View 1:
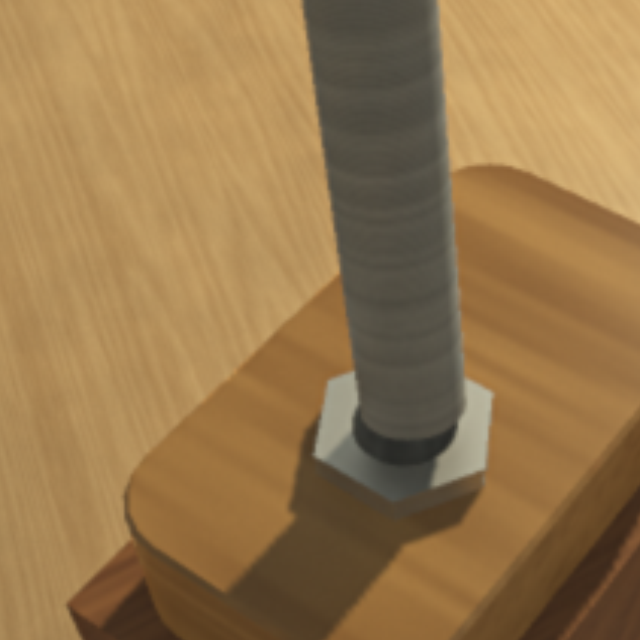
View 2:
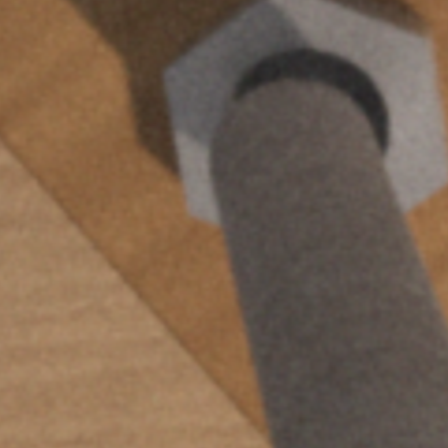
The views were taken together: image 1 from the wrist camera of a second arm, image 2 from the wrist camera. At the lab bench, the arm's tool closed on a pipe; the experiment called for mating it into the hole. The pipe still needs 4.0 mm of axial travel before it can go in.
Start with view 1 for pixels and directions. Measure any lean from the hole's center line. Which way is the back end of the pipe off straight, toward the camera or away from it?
Away from the camera, by 11°.
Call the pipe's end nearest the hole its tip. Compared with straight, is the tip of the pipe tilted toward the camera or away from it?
The tip is tilted 11° toward the camera.
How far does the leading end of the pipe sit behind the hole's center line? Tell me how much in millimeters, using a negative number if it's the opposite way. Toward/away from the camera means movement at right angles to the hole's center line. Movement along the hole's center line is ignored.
-0.5
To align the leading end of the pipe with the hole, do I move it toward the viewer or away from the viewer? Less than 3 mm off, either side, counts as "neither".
neither
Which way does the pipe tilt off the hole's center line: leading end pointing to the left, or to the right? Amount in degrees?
right, 3°
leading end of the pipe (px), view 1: (413, 404)
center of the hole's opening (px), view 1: (404, 423)
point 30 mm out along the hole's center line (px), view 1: (398, 236)
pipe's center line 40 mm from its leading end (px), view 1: (378, 80)
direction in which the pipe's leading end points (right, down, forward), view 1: [0.08, 0.71, 0.70]
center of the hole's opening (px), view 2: (306, 127)
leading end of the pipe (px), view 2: (292, 158)
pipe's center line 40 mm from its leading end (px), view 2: (364, 390)
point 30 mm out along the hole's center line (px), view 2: (263, 292)
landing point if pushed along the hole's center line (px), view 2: (297, 138)
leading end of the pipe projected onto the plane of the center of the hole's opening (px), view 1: (413, 426)
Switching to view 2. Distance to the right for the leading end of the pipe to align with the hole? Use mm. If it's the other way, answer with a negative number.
0.5
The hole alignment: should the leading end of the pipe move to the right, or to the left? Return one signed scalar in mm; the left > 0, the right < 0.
-0.5
